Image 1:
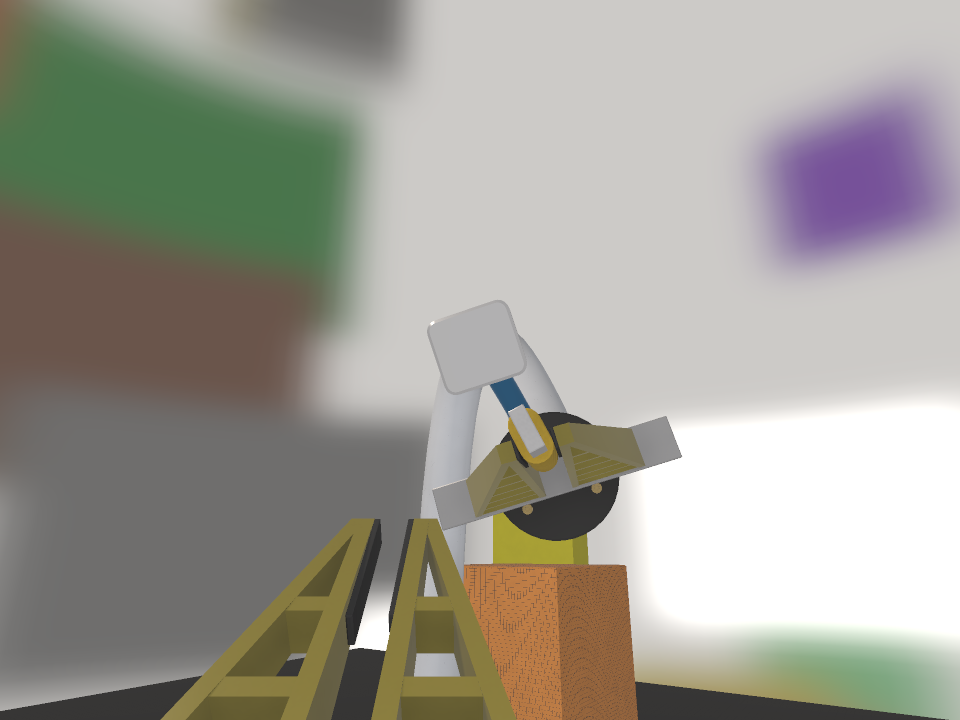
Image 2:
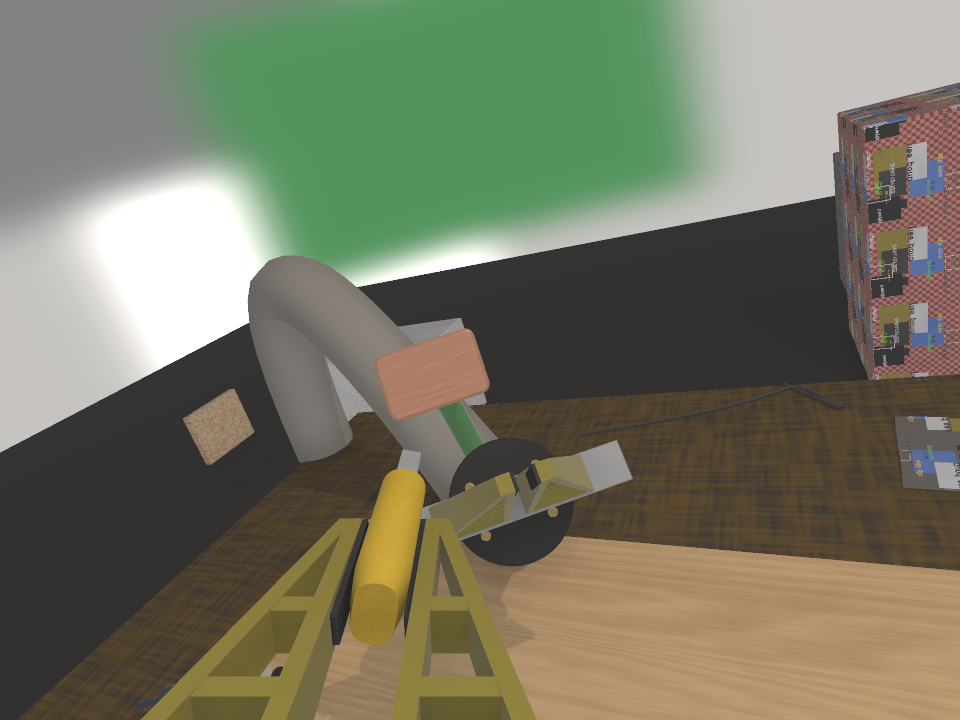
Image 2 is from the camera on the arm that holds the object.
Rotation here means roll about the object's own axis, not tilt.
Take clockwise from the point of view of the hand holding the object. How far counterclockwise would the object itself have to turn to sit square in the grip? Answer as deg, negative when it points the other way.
11
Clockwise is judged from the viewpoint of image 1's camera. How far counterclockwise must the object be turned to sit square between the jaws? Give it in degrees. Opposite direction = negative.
-11
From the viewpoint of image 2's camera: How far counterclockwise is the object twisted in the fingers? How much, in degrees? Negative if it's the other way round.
-11
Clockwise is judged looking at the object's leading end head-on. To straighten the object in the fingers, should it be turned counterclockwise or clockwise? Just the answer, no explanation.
Clockwise
